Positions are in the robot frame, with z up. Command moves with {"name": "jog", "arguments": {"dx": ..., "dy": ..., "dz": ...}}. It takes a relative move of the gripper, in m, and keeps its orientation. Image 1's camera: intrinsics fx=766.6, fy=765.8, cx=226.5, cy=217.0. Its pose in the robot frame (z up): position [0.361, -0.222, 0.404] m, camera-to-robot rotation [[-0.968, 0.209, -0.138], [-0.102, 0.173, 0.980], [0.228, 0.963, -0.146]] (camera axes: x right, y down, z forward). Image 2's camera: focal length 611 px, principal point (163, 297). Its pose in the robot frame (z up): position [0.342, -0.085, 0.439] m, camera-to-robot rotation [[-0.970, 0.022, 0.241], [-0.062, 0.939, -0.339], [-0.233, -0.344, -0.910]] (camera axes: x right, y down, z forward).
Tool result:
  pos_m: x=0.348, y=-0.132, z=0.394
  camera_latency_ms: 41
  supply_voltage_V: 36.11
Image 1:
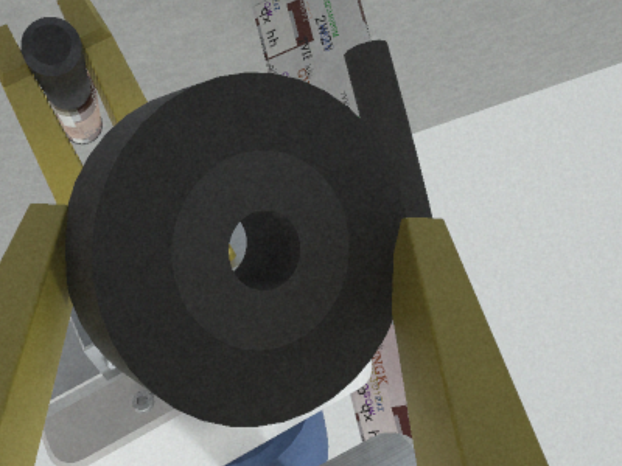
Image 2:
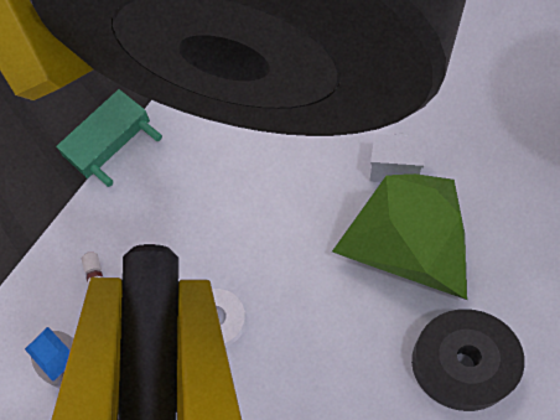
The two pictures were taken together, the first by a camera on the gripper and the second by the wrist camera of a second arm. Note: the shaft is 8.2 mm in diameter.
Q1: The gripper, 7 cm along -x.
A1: {"name": "jog", "arguments": {"dx": -0.070, "dy": 0.000, "dz": 0.000}}
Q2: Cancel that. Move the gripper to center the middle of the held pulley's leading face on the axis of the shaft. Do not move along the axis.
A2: {"name": "jog", "arguments": {"dx": 0.015, "dy": -0.006, "dz": -0.030}}
